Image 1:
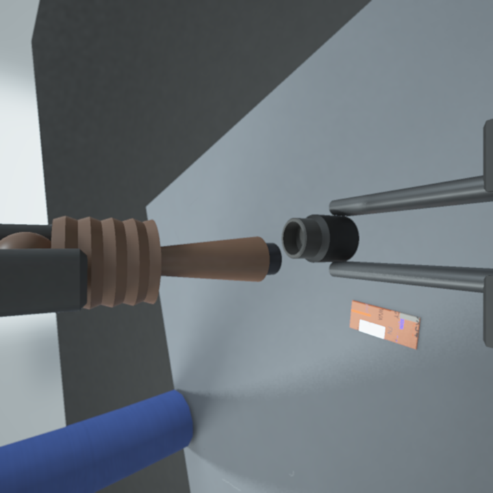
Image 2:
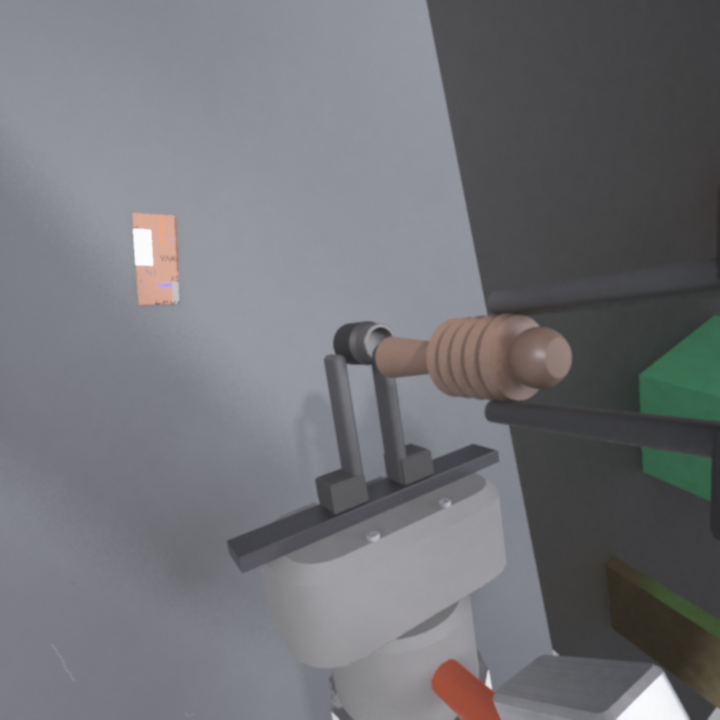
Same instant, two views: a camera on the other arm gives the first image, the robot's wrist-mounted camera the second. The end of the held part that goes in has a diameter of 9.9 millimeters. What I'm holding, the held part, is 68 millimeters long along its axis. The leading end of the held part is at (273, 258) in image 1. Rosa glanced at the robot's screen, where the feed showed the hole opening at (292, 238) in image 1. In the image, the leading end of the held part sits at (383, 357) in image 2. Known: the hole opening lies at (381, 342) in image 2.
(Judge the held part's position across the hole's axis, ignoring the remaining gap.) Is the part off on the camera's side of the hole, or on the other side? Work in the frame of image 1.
the camera's side
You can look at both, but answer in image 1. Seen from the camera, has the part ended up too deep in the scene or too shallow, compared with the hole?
Too shallow
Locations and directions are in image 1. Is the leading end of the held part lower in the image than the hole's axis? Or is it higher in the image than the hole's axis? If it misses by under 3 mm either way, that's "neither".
lower
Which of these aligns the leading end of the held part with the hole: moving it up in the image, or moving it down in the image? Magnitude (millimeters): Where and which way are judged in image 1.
up, 7 mm
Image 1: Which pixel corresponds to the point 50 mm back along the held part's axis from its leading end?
(93, 262)
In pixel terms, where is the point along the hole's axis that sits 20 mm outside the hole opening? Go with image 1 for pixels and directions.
(239, 237)
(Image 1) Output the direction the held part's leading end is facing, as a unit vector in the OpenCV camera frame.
[0.88, 0.00, 0.47]
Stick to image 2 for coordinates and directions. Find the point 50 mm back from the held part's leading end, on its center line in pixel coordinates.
(494, 357)
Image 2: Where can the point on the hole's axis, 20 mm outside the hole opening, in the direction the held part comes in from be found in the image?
(414, 340)
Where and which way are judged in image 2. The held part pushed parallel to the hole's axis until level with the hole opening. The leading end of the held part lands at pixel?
(367, 357)
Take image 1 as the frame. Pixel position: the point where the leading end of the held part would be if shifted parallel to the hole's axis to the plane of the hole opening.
(300, 258)
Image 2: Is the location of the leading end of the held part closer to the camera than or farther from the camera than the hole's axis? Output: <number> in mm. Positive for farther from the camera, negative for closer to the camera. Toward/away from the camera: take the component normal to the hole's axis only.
-6
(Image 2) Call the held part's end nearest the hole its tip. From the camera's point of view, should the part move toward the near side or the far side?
Toward the far side.
